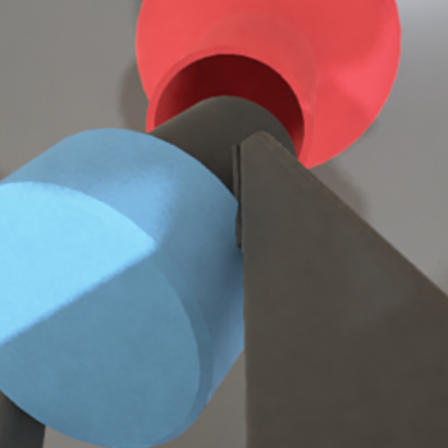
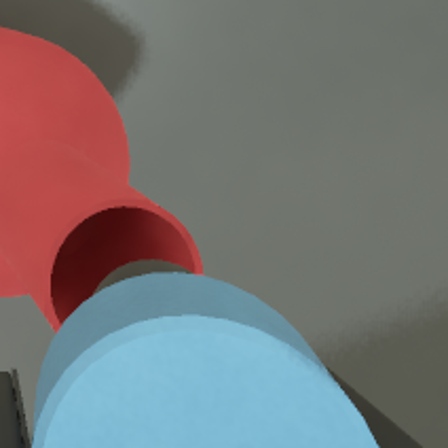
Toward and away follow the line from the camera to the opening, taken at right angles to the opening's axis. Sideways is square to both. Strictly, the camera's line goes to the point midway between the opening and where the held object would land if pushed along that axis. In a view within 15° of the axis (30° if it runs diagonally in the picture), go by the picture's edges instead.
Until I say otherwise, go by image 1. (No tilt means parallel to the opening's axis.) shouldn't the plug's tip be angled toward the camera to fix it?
no

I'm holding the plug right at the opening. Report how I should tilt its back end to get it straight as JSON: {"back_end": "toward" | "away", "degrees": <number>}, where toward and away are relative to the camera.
{"back_end": "toward", "degrees": 13}

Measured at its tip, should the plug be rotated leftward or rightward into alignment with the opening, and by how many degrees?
Leftward, 13°

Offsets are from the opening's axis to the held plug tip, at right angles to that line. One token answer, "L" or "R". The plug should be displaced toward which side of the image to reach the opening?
L

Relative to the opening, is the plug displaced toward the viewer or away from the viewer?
Away from the viewer

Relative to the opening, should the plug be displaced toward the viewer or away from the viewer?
Toward the viewer

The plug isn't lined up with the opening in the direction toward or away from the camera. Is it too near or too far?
Too far
